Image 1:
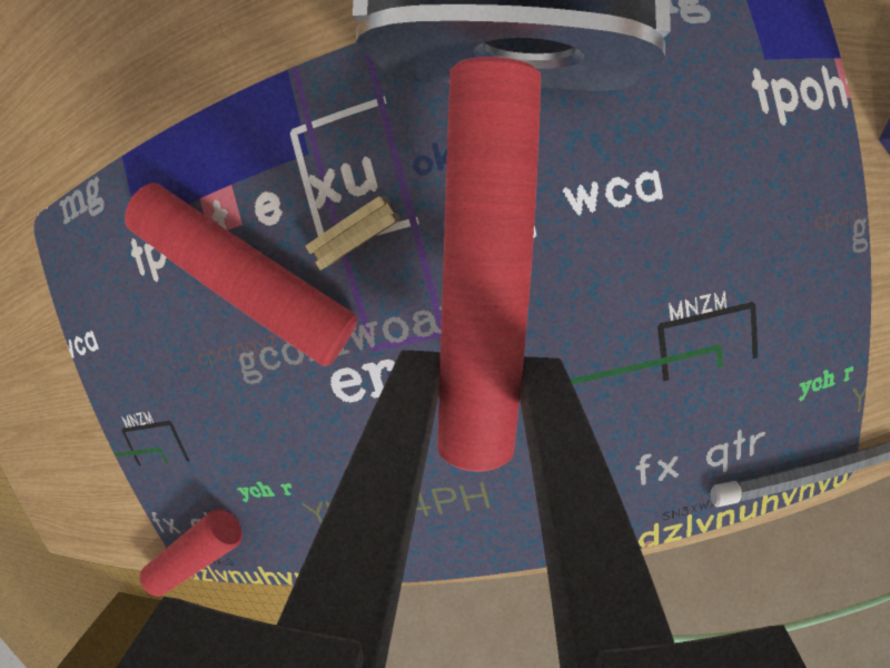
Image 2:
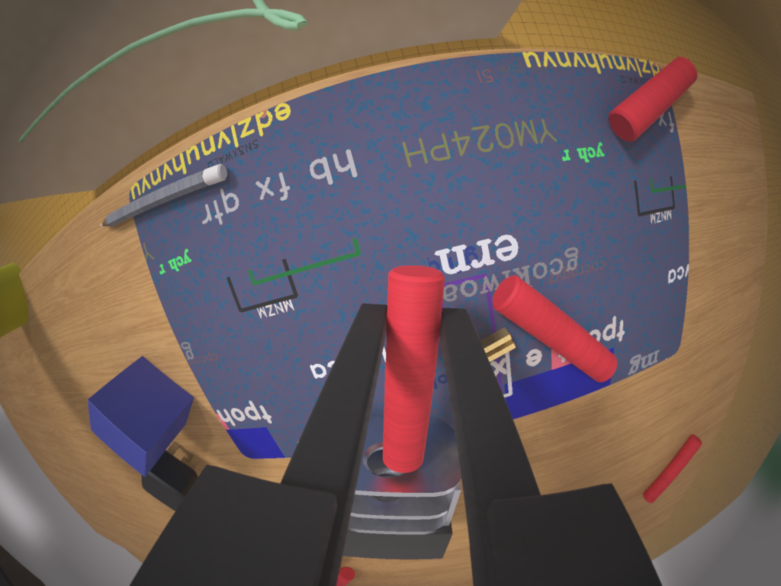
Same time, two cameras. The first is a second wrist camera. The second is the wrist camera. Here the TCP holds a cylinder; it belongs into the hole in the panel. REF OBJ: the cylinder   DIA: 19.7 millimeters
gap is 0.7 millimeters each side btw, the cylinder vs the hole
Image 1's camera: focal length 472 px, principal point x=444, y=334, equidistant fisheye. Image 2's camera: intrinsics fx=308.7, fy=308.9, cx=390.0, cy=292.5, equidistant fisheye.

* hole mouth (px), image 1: x=528, y=54
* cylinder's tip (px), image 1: x=495, y=67
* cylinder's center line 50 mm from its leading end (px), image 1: x=486, y=289
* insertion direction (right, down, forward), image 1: [0.03, -0.95, -0.30]
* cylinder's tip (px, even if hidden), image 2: x=402, y=459
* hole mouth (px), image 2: x=387, y=458
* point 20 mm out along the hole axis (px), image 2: x=389, y=431
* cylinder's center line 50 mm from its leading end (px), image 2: x=409, y=376
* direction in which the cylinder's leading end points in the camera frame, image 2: [-0.03, 0.95, 0.30]
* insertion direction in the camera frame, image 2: [-0.03, 0.95, 0.30]
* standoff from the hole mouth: 4.6 mm
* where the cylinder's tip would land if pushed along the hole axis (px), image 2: x=402, y=465
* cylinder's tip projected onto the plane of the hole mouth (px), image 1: x=496, y=47
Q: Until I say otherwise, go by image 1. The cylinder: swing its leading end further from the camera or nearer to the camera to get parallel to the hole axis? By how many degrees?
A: 0.0°
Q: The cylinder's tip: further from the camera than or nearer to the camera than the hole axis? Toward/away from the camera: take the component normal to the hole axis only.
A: nearer
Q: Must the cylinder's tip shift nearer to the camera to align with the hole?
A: no
